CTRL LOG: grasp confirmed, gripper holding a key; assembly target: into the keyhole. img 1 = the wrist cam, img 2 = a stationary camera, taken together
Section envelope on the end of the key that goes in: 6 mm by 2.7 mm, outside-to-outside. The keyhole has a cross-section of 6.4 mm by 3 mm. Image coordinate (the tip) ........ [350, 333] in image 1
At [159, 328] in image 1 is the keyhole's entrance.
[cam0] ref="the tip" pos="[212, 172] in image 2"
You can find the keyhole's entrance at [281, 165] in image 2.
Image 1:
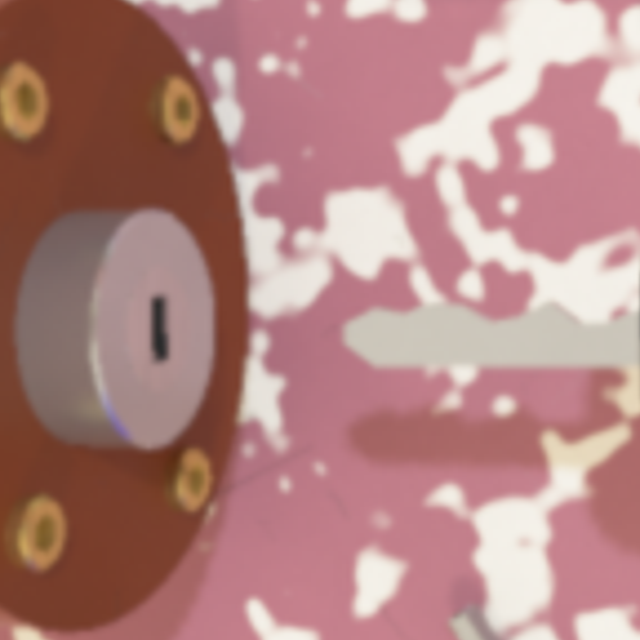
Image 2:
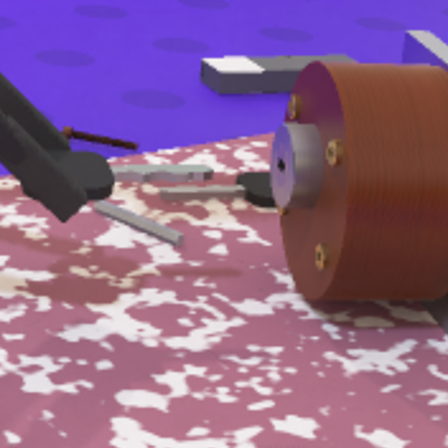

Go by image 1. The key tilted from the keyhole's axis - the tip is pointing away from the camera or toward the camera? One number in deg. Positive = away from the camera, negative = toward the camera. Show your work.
Tip at [350, 333]
20 mm back along its center line: [557, 332]
If it were straight, that would be at [555, 336]
The difference has a component of 1.9 px away from the camera
At about 3.27 px/mm, that's 1.9 / 3.27 = 0.6 mm
Its tail end leans asin(0.6 / 20) = 2° that way, so its tip points toward the camera
=> -2
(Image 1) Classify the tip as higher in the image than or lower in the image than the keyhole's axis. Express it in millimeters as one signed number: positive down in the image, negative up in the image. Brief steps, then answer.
Tip at [350, 333], keyhole at [159, 328]
Gap along the axis ≈ 19.1 mm
Pushed straight in, it lands at [173, 331]
Its miss has a component of 2.8 px down in the image
Scale that way ≈ 10.26 px/mm
Offset = 2.8 / 10.26 = 0.3 mm
=> 0.3
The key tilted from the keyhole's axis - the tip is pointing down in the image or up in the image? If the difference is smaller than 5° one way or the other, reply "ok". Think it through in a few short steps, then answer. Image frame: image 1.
Tip at [350, 333]
20 mm back along its center line: [557, 332]
If it were straight, that would be at [555, 336]
The difference has a component of 3.3 px up in the image
At about 11.21 px/mm, that's 3.3 / 11.21 = 0.3 mm
Its tail end leans asin(0.3 / 20) = 1° that way, so its tip points down in the image
=> ok
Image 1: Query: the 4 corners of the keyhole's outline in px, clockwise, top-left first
[149, 296], [165, 294], [168, 360], [152, 363]
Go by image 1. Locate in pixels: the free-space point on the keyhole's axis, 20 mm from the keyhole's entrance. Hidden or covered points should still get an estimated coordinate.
[348, 330]
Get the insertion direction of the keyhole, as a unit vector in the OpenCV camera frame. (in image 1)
[-0.92, -0.01, 0.39]
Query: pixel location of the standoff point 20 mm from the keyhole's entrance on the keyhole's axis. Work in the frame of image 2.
[210, 164]
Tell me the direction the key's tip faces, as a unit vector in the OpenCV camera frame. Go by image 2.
[0.95, 0.04, 0.29]
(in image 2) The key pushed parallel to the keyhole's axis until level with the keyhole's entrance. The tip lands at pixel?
[279, 174]
